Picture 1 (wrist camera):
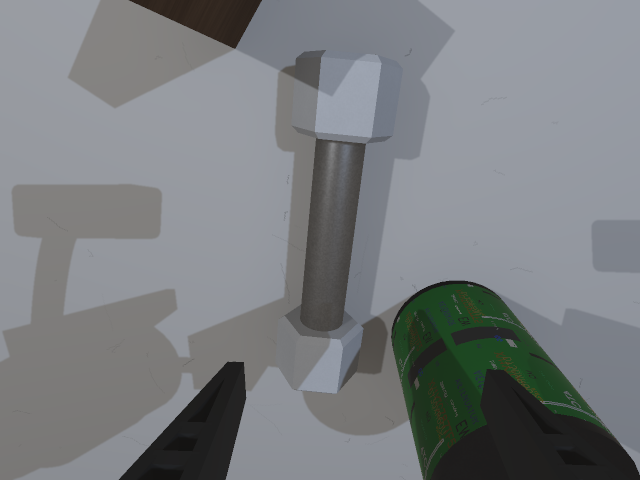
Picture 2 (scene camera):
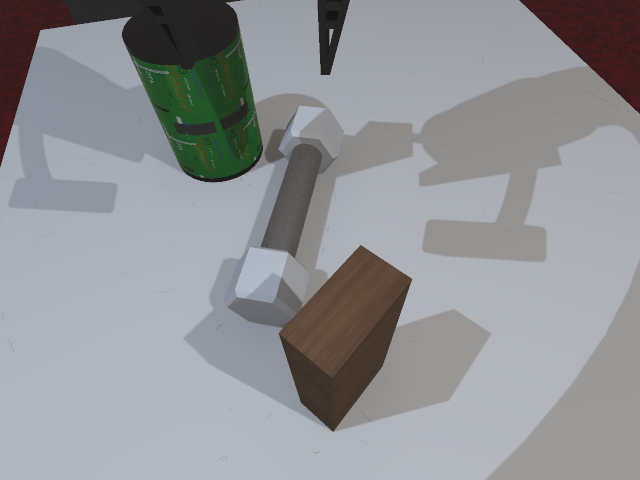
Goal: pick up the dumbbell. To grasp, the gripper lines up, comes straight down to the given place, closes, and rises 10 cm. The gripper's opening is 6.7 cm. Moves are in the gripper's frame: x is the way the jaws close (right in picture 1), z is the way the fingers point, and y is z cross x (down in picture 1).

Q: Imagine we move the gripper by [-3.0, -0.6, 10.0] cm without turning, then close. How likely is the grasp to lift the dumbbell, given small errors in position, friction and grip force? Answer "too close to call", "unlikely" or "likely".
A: too close to call

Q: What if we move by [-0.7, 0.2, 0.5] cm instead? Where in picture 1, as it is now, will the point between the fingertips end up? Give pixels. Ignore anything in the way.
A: [338, 377]

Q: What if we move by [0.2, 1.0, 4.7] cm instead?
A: [359, 325]

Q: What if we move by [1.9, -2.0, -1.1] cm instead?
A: [450, 350]

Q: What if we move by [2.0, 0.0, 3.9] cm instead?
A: [410, 314]
